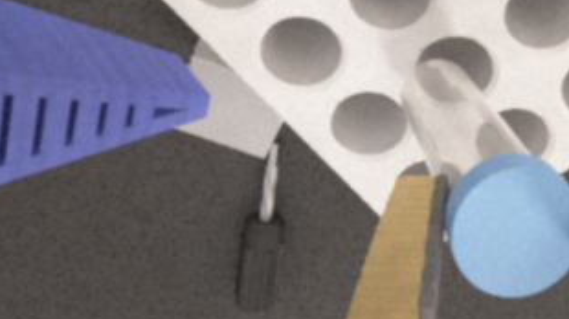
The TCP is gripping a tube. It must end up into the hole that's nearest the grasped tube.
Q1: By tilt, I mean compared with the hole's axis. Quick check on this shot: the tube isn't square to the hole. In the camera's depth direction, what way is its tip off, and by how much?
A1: Away from the camera, 18°
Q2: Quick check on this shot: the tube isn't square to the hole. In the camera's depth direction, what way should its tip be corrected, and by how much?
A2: Toward the camera, 18°
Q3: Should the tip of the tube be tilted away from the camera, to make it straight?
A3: No
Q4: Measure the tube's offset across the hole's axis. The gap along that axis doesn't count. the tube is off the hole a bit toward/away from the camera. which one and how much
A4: toward, 2 mm
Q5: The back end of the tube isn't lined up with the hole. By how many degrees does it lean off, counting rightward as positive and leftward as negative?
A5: +8°
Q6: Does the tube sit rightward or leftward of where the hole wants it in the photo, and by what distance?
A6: Leftward, 5 mm
